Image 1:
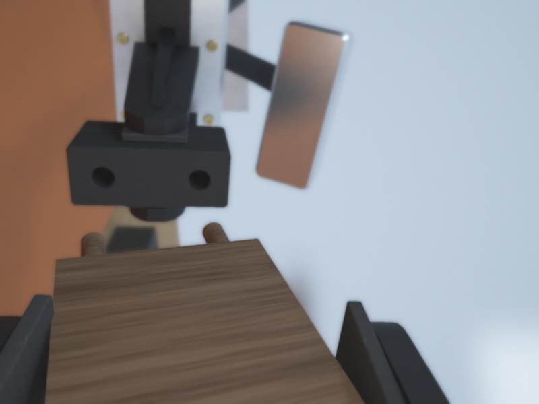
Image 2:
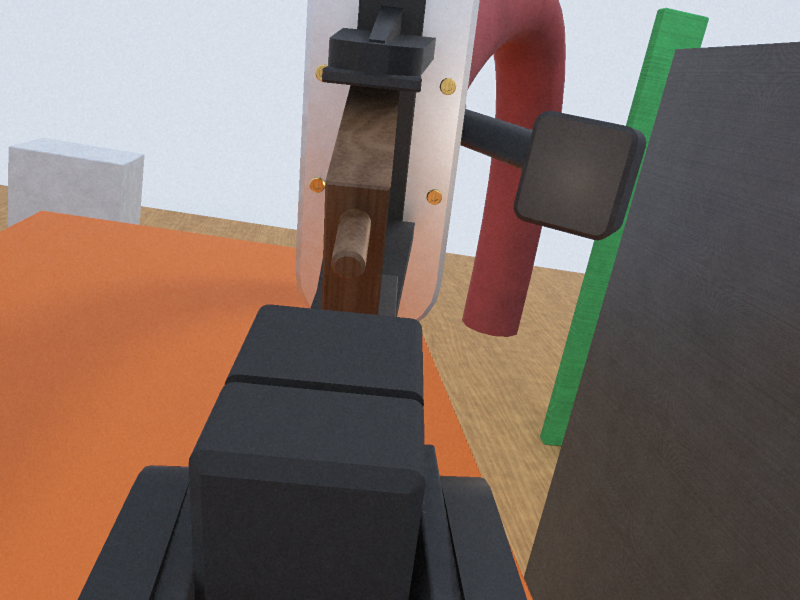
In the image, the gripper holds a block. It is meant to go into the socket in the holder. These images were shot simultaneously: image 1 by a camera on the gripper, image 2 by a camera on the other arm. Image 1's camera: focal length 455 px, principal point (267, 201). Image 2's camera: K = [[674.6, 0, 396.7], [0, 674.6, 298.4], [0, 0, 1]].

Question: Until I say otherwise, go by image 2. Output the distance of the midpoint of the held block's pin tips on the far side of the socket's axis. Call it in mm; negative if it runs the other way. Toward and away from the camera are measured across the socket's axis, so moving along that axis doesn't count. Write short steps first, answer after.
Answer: Image 2: leading end at (343, 336), socket at (329, 472)
Image 1: leading end at (155, 235), socket at (151, 179)
Let g be the gap along the axis, d the offset away from image 2's camera, and s the offset to the right in image 2
s ≈ -1.4 mm
In image 2 it looks 20.0 mm out along the axis: 0.65 g - 0.76 d - 0.01 s = 20.0
In image 1 it looks 2.9 mm across the axis (right is positive): -0.96 d - 0.26 s = 2.9
Solving: g = 27.7 mm, d = -2.6 mm
So: -2.6

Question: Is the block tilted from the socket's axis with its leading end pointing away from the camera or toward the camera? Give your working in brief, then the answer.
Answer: Leading end at (343, 336)
50 mm back along its center line: (367, 182)
If it were straight, that would be at (365, 225)
The difference has a component of 44.5 px toward the camera
At about 4.47 px/mm, that's 44.5 / 4.47 = 10.0 mm
Its tail end leans asin(10.0 / 50) = 12° that way, so its leading end points away from the camera
So: Away
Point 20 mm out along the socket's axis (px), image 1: (145, 213)
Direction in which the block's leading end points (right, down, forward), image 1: [-0.35, -0.44, 0.83]
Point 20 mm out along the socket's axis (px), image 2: (345, 379)
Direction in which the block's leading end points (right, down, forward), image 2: [-0.04, 0.60, -0.80]
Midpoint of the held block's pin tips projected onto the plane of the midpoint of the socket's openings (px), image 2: (320, 452)
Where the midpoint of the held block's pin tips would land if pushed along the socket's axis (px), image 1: (161, 183)

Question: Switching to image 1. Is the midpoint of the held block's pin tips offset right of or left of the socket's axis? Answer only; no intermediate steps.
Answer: Right

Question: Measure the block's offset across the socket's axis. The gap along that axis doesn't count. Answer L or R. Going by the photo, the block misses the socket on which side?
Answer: R
